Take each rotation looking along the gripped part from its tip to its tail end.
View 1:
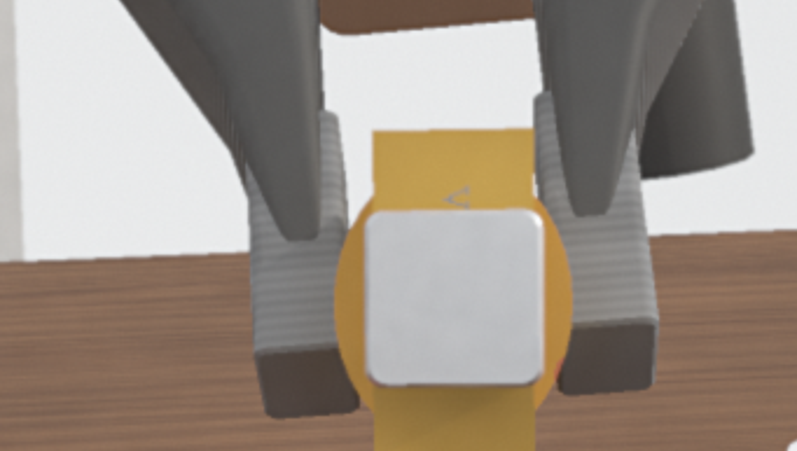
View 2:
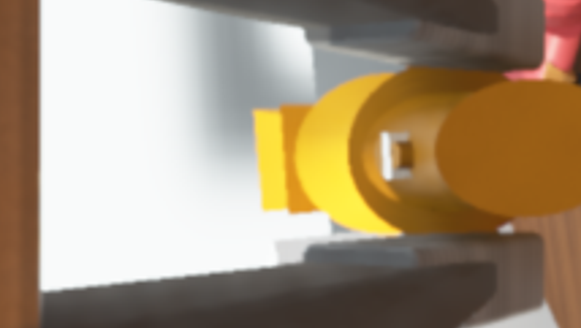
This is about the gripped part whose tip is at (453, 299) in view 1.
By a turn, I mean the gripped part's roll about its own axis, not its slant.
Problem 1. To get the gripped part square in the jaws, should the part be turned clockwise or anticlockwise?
anticlockwise

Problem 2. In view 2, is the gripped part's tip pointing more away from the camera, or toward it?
away
